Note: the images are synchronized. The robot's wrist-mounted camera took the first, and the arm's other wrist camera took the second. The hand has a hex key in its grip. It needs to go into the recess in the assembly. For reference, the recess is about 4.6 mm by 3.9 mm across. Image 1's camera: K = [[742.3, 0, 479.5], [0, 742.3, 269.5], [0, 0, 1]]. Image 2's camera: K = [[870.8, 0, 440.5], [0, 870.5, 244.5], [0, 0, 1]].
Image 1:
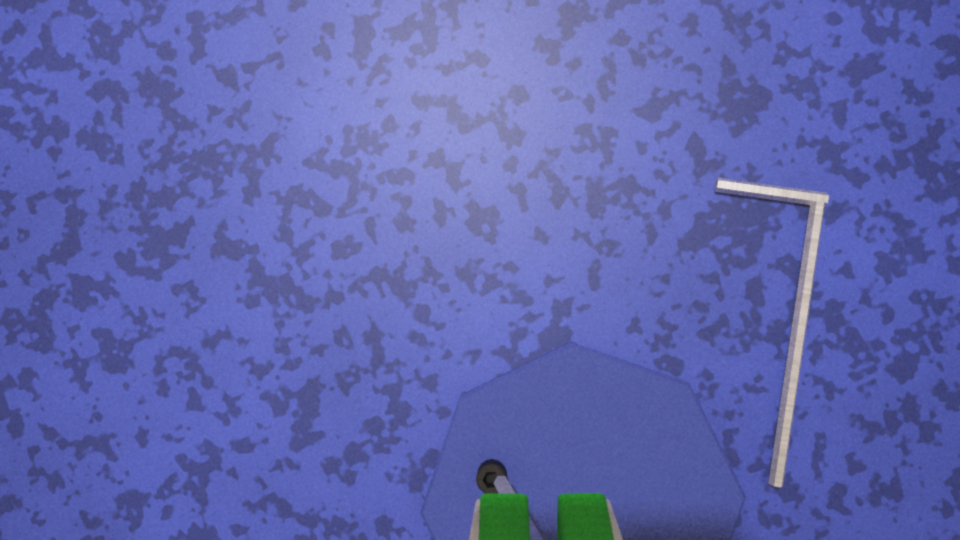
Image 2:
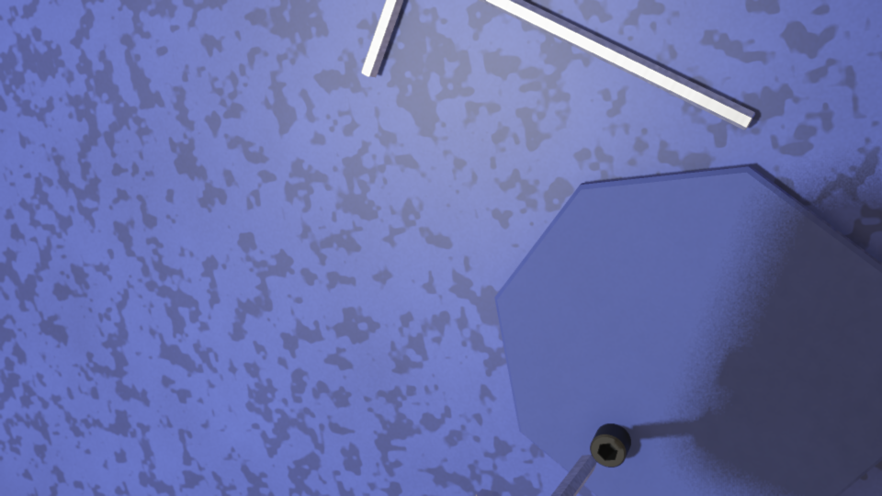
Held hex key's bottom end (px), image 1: x=501, y=482
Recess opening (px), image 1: x=491, y=479
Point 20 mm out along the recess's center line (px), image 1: x=487, y=504
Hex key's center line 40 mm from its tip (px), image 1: x=527, y=530
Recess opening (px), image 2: x=607, y=452
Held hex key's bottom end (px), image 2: x=588, y=462
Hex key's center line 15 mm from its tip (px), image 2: x=566, y=491
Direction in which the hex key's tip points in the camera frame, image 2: [0.41, -0.13, 0.90]
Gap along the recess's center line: 11 mm
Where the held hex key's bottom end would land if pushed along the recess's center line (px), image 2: x=600, y=436
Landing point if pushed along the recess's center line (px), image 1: x=502, y=470
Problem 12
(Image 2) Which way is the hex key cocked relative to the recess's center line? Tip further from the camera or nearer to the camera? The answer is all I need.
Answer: Further
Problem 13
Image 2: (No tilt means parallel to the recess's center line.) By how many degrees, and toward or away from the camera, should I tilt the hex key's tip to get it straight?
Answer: 8 degrees, toward the camera.
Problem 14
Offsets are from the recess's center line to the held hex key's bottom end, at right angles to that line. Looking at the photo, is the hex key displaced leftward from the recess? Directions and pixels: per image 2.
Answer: Yes
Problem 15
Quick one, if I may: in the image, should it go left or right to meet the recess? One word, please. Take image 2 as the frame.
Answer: right
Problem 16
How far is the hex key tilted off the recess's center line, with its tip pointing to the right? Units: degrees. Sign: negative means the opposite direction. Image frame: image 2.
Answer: 4
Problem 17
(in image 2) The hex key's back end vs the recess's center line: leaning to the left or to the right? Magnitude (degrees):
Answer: Left, 4°
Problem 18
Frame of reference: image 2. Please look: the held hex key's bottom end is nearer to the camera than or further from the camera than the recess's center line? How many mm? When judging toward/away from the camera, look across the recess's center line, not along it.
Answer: Nearer, 3 mm
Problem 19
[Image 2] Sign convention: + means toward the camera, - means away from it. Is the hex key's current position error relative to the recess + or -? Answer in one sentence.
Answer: The error is +.
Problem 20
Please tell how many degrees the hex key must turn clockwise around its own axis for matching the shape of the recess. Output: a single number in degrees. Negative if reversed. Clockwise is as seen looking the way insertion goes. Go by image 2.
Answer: -3
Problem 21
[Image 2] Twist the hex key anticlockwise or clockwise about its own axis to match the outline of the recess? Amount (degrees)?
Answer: Anticlockwise, 3°
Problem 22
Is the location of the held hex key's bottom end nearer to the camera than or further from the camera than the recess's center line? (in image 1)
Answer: Nearer
